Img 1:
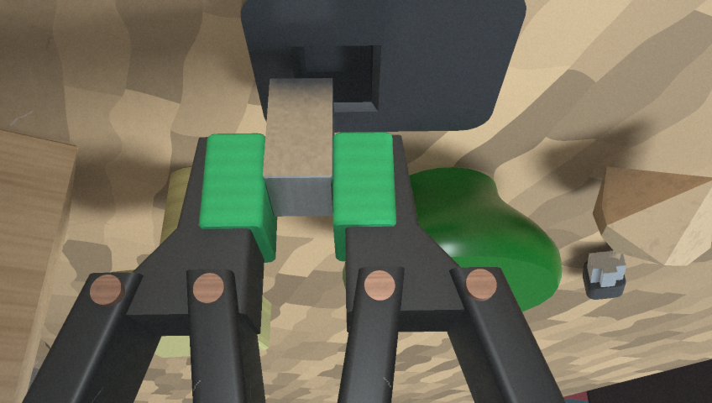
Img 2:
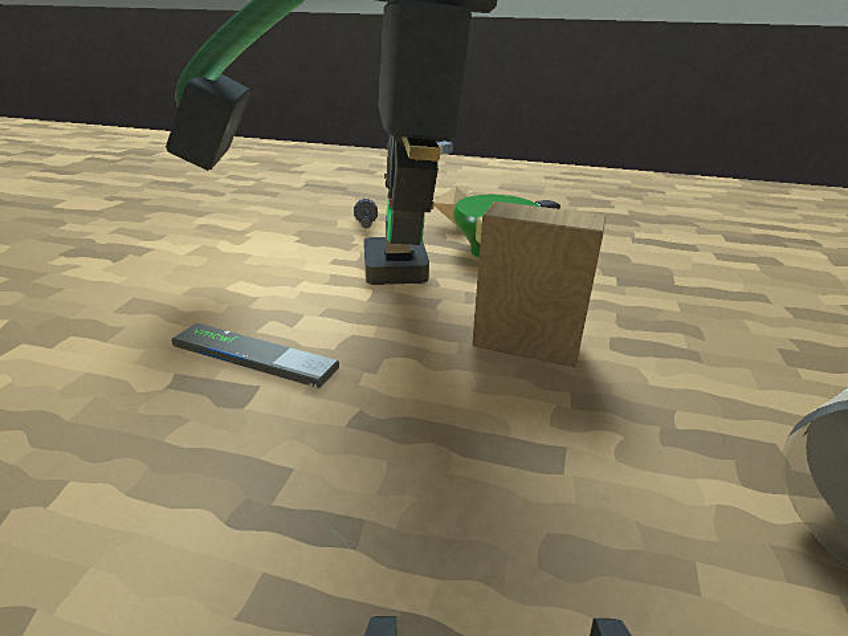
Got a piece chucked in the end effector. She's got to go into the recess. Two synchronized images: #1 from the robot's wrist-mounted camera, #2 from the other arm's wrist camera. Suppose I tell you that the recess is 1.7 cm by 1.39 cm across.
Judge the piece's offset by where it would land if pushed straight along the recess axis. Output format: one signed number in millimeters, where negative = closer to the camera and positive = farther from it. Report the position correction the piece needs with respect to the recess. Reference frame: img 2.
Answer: 6.3
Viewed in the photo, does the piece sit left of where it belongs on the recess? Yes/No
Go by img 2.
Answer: Yes
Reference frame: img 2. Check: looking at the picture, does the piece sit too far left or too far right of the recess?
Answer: Too far left
